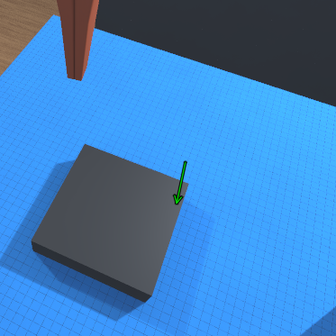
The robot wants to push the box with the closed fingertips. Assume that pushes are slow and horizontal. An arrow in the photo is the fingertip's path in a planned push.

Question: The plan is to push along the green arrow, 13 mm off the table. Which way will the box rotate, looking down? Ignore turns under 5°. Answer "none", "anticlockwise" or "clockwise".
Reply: clockwise
